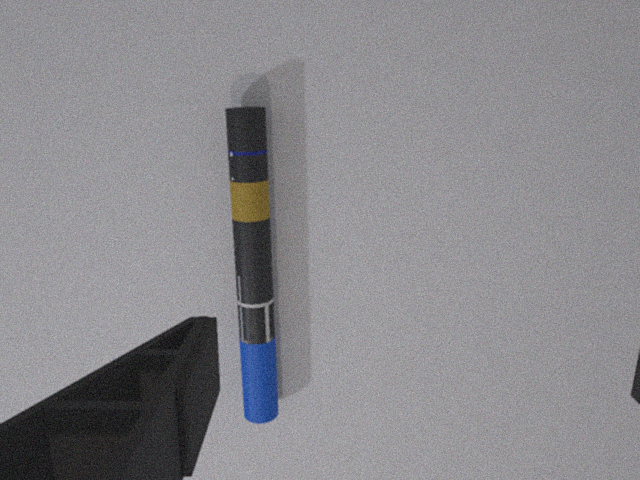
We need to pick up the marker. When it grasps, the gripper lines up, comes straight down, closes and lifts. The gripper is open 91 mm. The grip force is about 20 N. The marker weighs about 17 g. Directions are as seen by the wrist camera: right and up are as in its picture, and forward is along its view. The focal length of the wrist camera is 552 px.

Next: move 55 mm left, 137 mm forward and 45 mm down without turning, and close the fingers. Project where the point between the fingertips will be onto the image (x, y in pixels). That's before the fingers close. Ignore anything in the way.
[251, 390]

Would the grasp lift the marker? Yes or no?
Yes
